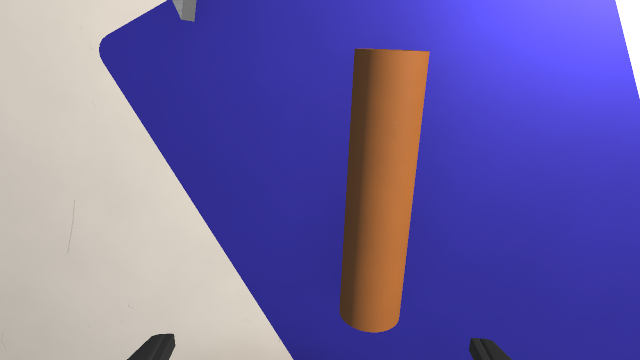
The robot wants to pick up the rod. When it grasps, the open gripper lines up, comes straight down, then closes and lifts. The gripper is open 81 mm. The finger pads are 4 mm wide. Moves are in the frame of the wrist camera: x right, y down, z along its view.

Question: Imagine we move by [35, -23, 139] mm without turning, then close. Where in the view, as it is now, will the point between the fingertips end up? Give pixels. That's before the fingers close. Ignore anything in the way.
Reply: [377, 215]

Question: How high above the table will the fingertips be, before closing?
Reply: 12 mm

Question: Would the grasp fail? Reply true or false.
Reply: false
